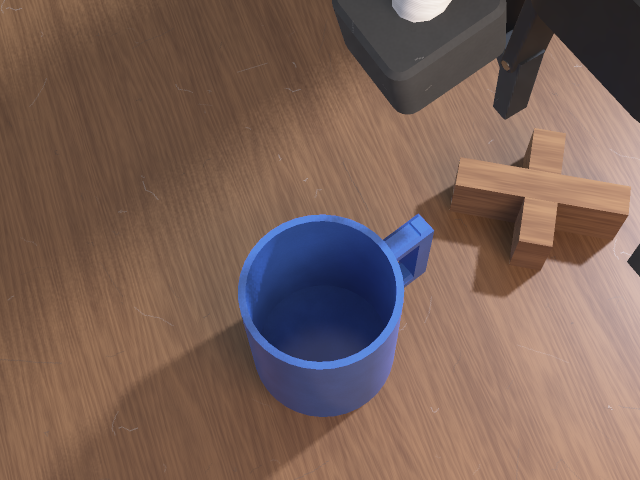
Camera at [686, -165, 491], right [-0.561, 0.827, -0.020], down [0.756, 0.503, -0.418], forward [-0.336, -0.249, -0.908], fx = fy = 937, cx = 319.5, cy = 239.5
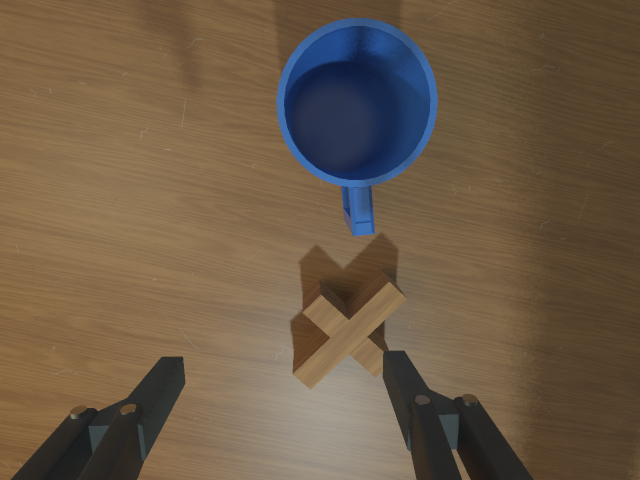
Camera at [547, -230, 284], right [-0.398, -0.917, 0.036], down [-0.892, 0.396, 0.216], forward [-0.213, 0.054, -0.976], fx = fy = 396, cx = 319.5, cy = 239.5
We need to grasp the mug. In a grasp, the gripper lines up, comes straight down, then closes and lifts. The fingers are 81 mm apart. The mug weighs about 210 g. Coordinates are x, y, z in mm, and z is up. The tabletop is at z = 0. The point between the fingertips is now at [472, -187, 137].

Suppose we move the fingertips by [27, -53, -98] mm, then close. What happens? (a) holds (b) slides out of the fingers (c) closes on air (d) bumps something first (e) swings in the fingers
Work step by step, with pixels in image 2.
Open fingertips: [287, 218] and [415, 216]
Their height above the table: 39 mm
Way in: clear.
The fingers overlap it by 36 mm from their tips.
Width at the pads: 12 mm
Once gripped, the pads press on it head-on.
Weight: about 210 g
Center of mass: [347, 126], 55 mm horizontally from the middle of where it's gripped
The pads can hold that.
Answer: a
